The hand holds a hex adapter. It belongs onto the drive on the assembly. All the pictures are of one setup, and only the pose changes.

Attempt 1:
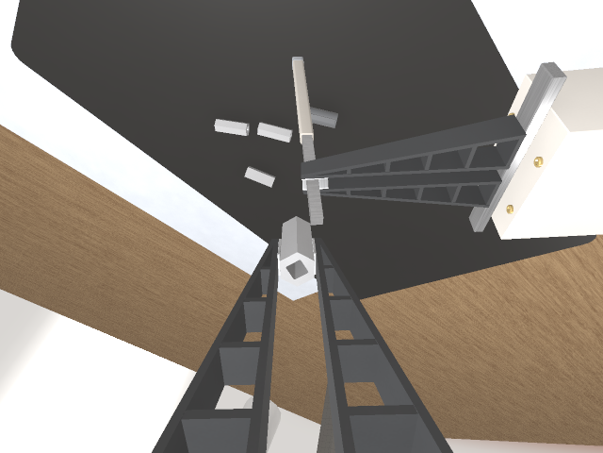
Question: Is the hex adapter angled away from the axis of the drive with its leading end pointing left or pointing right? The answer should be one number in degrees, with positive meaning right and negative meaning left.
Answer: 0.2
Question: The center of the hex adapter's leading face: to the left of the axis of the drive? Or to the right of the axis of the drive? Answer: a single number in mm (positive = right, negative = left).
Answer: -10.7
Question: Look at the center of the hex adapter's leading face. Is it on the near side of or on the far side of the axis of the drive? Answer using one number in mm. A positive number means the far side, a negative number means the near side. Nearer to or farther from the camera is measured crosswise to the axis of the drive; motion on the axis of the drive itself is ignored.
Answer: -3.5

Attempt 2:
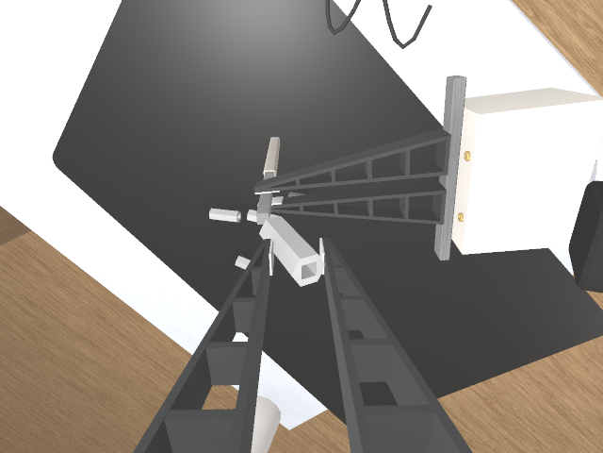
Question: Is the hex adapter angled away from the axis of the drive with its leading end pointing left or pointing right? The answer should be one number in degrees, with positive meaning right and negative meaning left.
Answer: -24.3
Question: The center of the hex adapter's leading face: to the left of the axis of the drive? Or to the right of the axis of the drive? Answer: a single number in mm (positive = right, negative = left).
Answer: 6.2
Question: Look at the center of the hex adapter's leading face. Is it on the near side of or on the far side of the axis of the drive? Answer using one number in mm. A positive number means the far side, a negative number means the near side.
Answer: -1.7

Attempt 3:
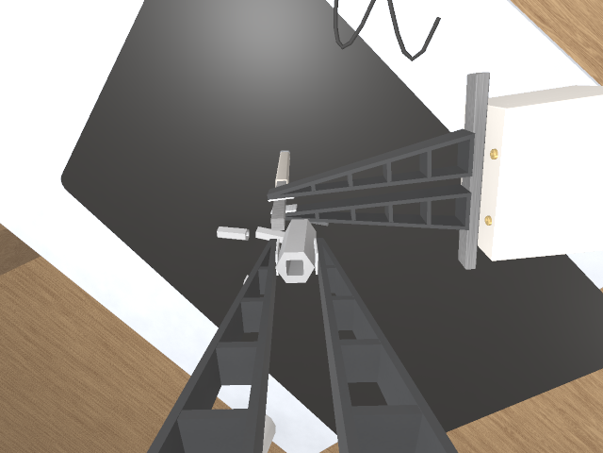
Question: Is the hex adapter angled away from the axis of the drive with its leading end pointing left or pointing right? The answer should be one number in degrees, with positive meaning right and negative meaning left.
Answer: 4.5
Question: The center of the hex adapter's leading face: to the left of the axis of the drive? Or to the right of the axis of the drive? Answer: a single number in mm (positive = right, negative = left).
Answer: 11.2
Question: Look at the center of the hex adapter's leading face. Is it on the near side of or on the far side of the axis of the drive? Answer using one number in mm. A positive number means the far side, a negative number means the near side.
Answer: 3.2

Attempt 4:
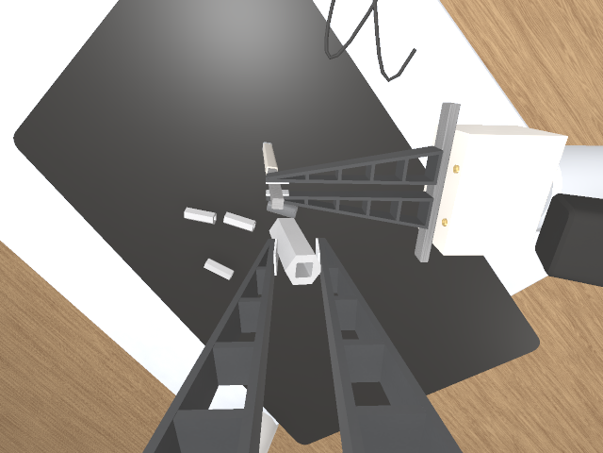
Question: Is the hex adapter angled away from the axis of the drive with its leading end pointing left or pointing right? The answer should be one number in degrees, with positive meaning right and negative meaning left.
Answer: -6.9
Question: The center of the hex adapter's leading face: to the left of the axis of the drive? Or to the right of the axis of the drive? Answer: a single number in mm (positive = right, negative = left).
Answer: 0.8
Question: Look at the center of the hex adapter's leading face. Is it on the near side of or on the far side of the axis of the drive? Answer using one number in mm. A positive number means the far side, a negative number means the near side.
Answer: 3.7

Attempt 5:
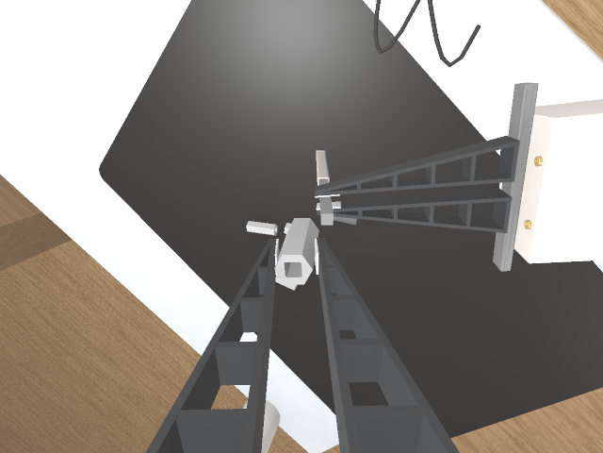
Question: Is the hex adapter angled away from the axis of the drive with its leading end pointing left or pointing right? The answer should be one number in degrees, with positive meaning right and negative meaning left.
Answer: 4.6
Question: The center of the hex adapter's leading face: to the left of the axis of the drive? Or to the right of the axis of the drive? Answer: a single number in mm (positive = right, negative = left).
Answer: -12.2
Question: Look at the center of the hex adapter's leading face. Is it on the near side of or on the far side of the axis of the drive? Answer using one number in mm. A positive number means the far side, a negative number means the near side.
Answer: 0.2

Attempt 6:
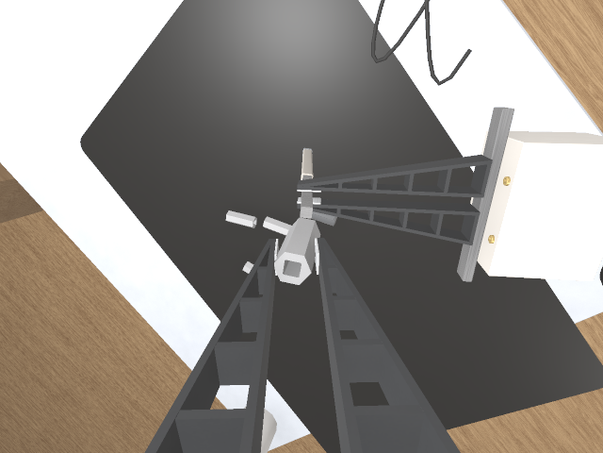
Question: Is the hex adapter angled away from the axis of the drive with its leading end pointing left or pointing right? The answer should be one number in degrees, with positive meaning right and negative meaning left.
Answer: 7.4
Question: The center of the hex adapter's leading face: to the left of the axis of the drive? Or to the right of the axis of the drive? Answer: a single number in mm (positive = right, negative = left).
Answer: -0.4
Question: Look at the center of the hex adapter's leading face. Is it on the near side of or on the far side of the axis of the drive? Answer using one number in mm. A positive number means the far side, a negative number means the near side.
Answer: 2.2

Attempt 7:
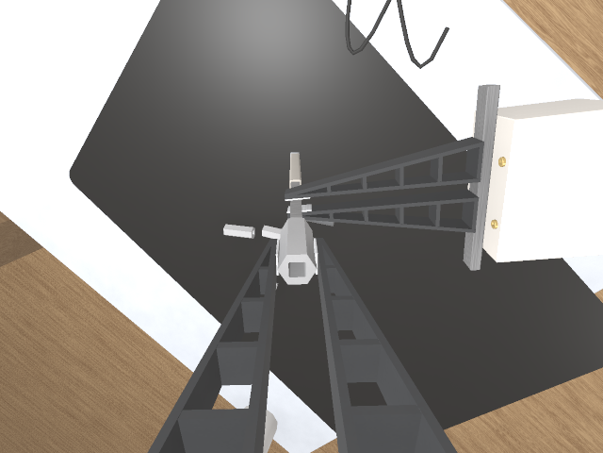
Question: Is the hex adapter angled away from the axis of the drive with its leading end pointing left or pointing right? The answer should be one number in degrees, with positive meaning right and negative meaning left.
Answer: 0.0
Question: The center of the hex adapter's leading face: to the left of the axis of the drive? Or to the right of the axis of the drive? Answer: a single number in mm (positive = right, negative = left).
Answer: 0.0
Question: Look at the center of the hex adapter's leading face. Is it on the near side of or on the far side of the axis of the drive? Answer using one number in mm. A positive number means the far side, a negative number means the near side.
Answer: 0.0

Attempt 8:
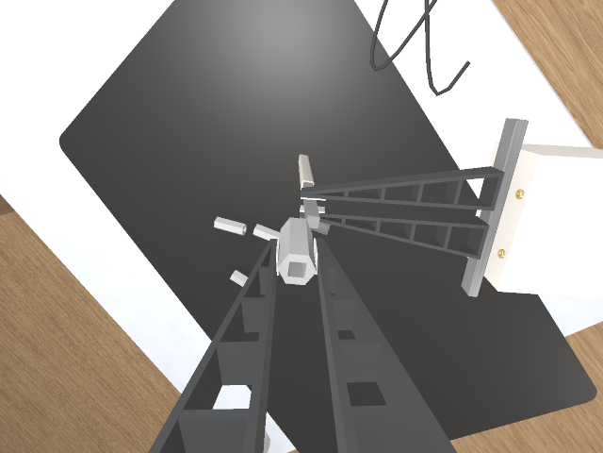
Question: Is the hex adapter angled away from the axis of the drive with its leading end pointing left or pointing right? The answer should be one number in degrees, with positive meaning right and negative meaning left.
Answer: 0.3
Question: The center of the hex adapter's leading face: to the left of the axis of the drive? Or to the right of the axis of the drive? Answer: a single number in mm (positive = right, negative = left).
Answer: -8.5
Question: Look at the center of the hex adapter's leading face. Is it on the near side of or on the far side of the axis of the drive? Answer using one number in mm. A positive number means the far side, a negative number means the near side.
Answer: 1.2
